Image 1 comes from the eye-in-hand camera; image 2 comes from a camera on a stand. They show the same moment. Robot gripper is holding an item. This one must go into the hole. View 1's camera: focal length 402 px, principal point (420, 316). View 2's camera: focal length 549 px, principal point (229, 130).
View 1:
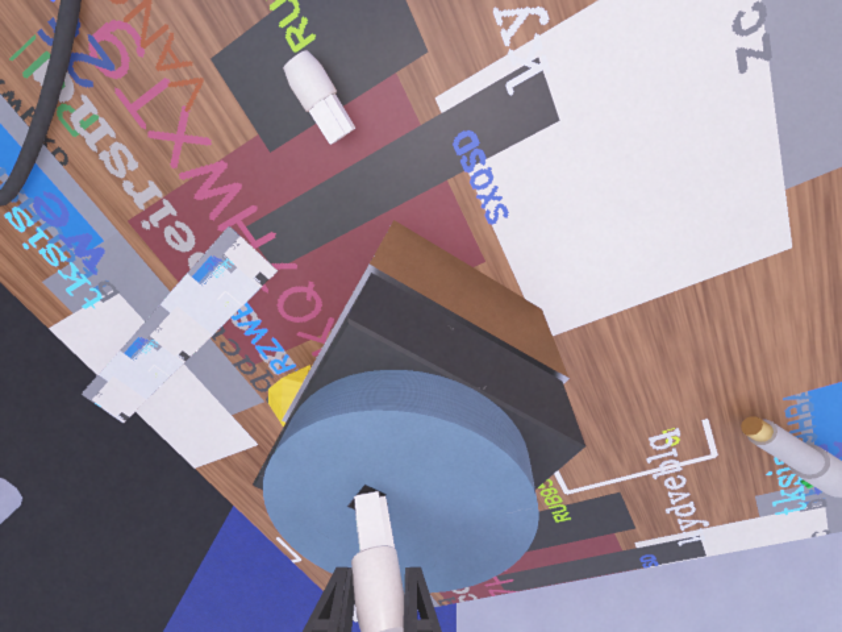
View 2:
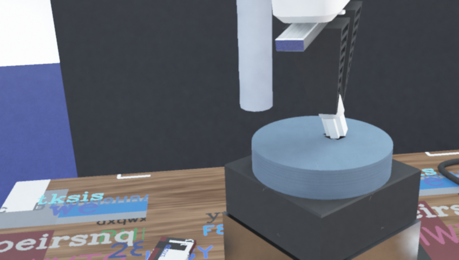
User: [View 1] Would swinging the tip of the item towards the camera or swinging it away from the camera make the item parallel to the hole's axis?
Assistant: away
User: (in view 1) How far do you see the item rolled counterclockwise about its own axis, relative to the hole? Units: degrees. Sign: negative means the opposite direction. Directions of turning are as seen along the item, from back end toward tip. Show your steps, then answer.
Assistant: Across its tip, its midline runs from (351, 506) to (381, 500)
Matched to the hole, that would run from (352, 502) to (379, 504)
So it's rolled about 27° counterclockwise
Answer: 27
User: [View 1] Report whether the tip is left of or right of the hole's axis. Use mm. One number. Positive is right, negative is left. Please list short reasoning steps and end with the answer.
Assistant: Tip at (366, 503), hole at (366, 500)
Gap along the axis ≈ 2.2 mm
Pushed straight in, it lands at (368, 497)
Its miss has a component of 0.6 px right
Scale that way ≈ 3.35 px/mm
Offset = 0.6 / 3.35 = 0.2 mm
Answer: 0.2
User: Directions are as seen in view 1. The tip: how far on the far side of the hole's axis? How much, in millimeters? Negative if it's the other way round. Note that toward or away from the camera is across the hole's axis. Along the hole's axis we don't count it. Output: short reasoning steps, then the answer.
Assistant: View 1: tip at (366, 503), hole at (366, 500)
View 2: tip at (337, 132), hole at (334, 135)
Let g be the gap along the axis, d the offset away from view 1's camera, and s the offset to the right in view 1
s ≈ 0.2 mm
In view 1 it looks 0.8 mm out along the axis: 0.81 g + 0.58 d = 0.8
In view 2 it looks 1.5 mm across the axis (right is positive): -0.91 d - 0.41 s = 1.5
Solving: g = 2.2 mm, d = -1.7 mm
Answer: -1.7
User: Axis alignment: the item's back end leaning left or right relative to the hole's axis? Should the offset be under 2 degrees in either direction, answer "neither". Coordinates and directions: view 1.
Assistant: right
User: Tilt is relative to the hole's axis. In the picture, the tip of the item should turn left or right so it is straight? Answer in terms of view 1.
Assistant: right
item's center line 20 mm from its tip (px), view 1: (376, 579)
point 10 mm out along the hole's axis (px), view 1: (359, 532)
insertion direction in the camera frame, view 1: [0.09, -0.47, 0.88]
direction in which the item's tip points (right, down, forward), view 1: [-0.23, -0.61, 0.76]
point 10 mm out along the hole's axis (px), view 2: (334, 120)
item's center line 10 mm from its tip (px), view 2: (333, 120)
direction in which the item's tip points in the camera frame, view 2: [0.32, 0.77, 0.55]
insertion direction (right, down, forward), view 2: [0.04, 0.93, 0.37]
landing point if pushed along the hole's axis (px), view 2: (336, 136)
